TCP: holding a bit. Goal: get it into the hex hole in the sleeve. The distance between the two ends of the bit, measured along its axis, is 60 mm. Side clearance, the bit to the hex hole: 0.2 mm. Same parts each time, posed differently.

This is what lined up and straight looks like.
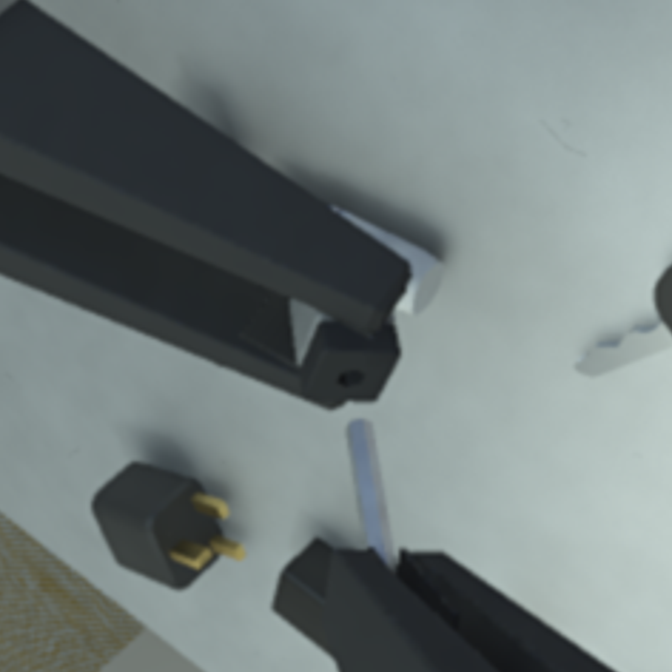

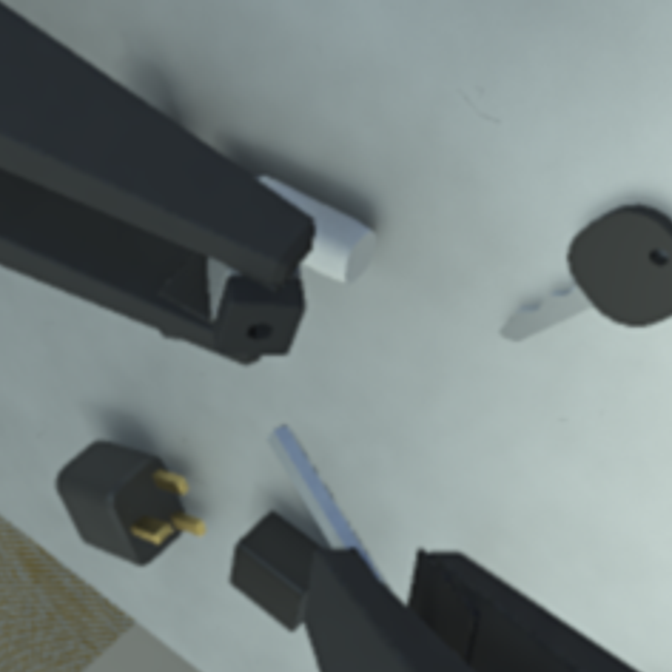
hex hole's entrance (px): (259, 331)
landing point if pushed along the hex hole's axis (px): (264, 317)

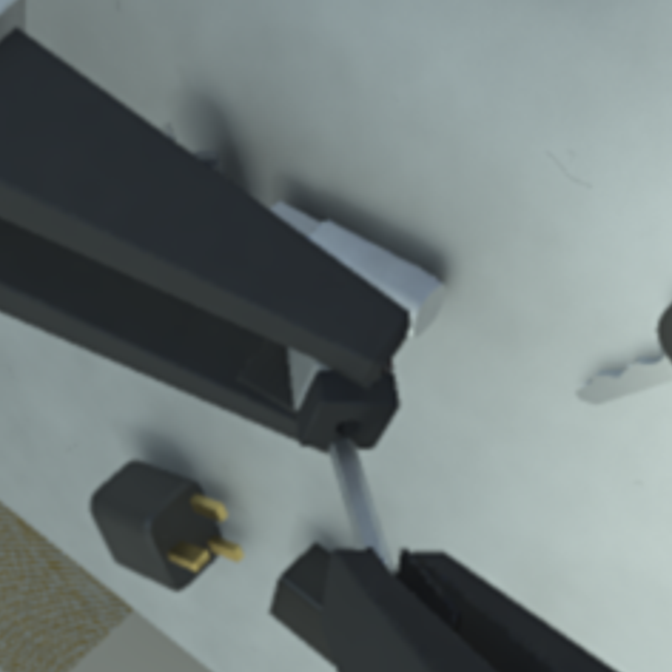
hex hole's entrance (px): (348, 427)
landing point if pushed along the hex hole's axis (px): (340, 440)

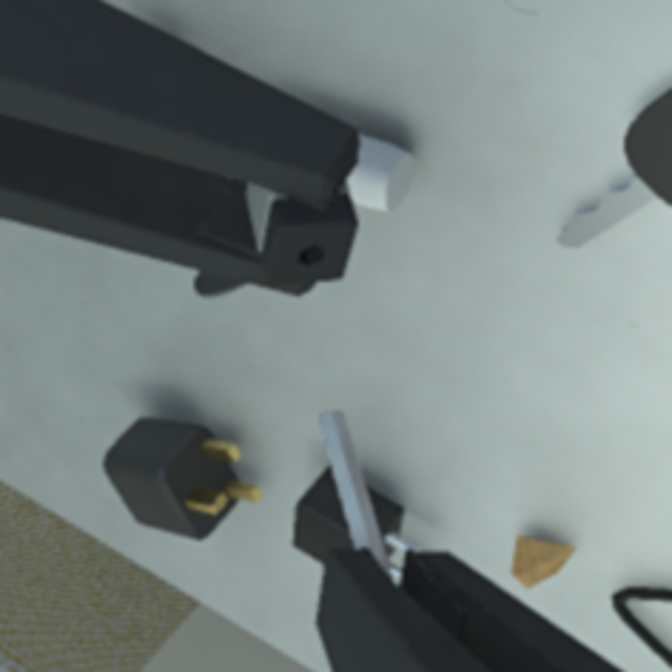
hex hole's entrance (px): (311, 255)
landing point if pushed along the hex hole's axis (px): (299, 287)

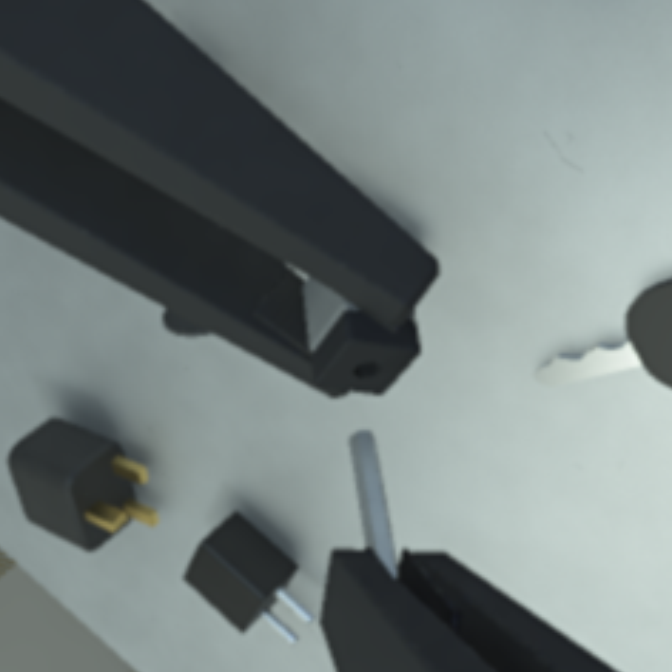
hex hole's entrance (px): (366, 370)
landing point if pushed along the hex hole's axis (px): (354, 384)
